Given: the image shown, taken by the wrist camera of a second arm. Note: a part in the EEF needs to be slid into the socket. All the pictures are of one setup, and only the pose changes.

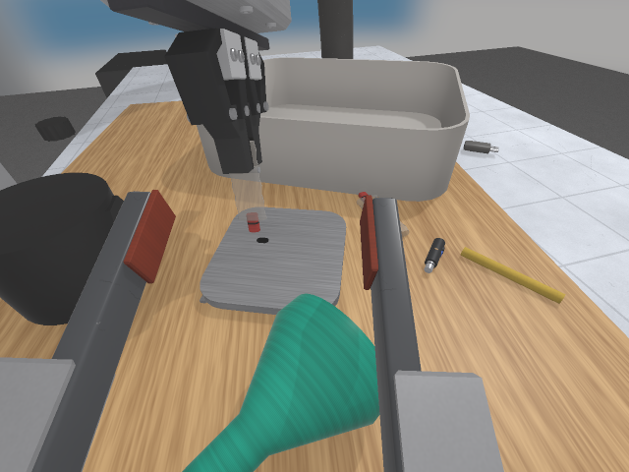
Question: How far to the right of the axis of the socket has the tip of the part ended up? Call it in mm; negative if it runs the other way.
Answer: -3.5

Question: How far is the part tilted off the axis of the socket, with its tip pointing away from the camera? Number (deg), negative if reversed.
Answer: -16

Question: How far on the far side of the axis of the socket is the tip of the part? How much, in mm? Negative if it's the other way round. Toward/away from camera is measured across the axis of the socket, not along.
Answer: -0.9
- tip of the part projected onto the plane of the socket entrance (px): [257, 242]

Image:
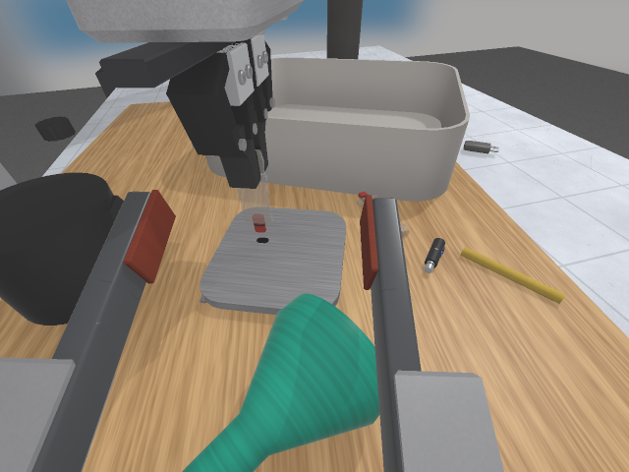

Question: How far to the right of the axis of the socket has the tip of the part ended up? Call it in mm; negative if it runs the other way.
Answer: 0.0

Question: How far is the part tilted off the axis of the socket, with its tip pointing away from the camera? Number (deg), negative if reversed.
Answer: 0

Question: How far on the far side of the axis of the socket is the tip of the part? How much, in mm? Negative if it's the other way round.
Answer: 0.0
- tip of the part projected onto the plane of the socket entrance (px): [262, 240]

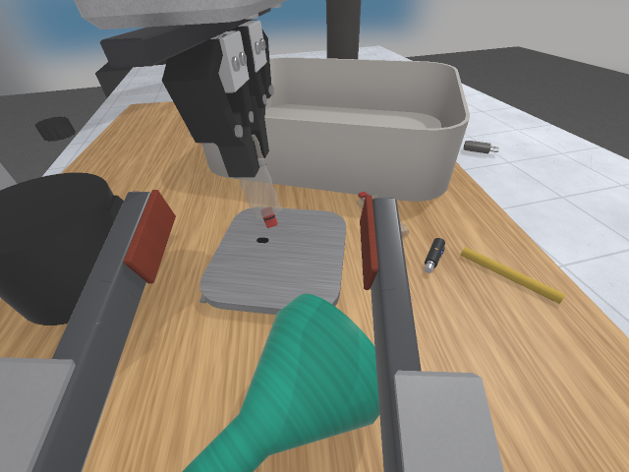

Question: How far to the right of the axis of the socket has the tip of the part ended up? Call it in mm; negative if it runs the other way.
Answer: 7.1

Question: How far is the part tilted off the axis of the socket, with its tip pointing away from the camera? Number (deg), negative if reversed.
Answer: -15

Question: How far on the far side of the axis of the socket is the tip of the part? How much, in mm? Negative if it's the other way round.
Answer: -2.9
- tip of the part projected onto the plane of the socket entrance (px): [274, 241]

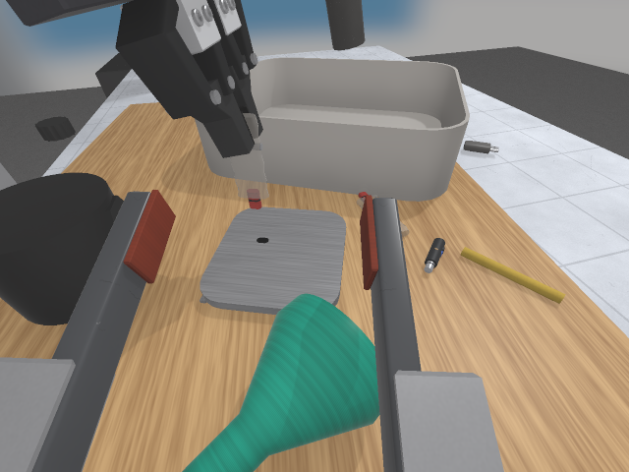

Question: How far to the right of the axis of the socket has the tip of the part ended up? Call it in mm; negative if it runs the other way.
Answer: -0.1

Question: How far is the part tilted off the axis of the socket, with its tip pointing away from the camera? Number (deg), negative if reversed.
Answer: 0
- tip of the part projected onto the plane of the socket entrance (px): [262, 240]

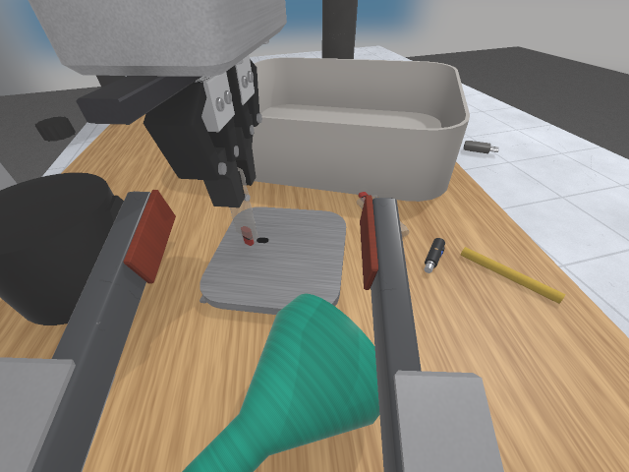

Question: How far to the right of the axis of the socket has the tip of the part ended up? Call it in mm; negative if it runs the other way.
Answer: -8.1

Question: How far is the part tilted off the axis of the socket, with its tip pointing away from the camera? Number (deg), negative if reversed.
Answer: 0

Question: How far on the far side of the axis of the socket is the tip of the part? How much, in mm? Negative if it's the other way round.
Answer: -0.2
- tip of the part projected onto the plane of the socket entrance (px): [249, 243]

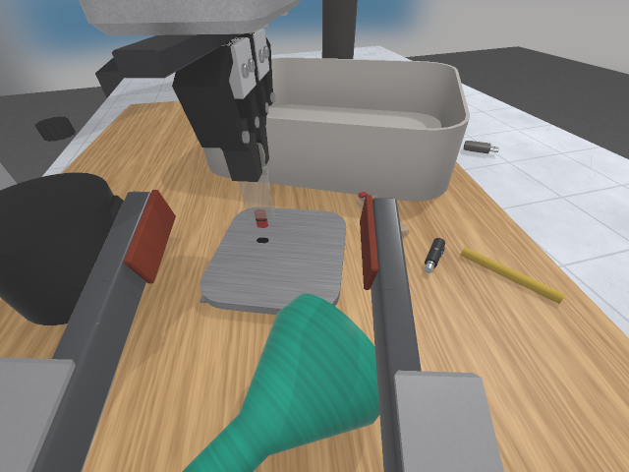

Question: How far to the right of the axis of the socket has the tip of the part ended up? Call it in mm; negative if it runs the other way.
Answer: 1.7

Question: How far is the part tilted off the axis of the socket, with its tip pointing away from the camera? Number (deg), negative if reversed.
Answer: -2

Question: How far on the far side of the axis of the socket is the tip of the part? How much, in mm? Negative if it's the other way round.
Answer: 2.5
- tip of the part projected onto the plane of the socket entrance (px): [264, 237]

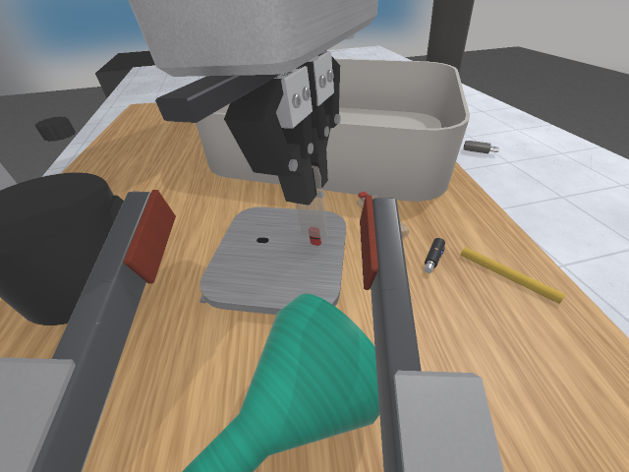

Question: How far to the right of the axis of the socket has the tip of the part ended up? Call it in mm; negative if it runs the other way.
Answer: 31.6

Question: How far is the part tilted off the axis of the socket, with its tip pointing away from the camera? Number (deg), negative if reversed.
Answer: -2

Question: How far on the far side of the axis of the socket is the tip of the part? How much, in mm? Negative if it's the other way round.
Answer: -8.7
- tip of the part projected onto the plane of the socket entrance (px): [315, 243]

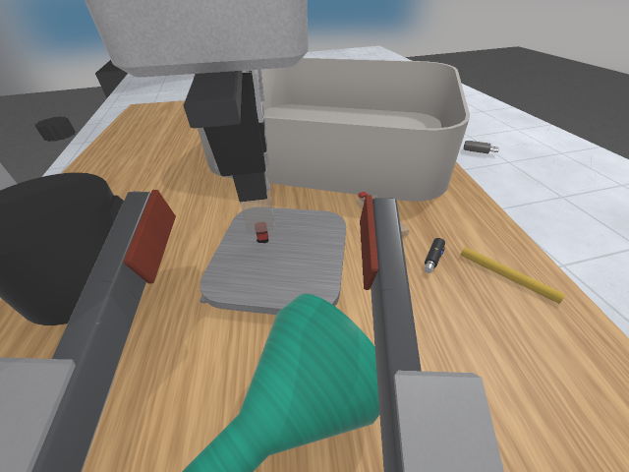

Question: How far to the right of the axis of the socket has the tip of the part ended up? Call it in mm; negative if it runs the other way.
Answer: 0.4

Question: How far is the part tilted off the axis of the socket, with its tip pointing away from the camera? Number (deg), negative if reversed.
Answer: 3

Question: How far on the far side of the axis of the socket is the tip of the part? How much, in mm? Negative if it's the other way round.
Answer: -2.4
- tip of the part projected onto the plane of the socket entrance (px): [263, 242]
